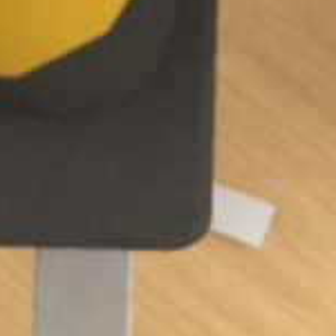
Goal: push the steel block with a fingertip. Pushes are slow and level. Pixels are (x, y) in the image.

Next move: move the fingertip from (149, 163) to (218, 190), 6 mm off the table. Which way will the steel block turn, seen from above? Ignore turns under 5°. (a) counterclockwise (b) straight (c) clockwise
c
